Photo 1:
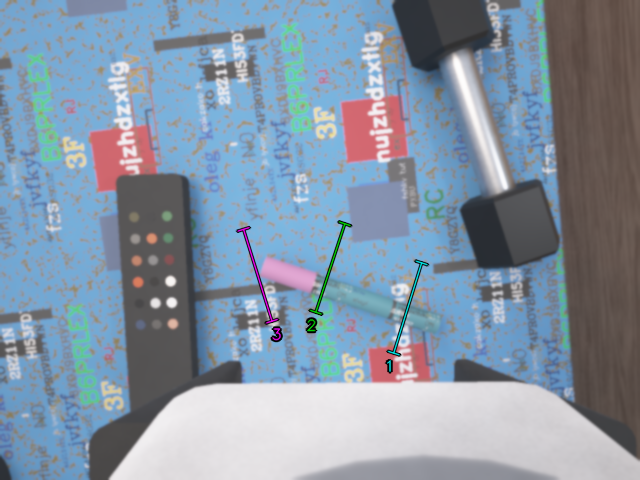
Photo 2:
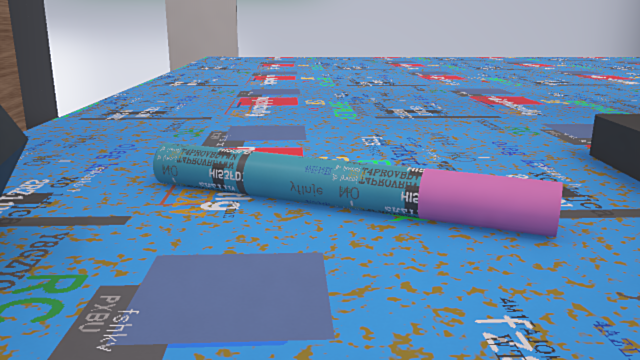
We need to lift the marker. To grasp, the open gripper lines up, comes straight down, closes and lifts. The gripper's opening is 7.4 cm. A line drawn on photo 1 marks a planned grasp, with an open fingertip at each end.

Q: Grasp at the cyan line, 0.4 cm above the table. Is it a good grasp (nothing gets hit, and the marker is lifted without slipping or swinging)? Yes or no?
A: Yes
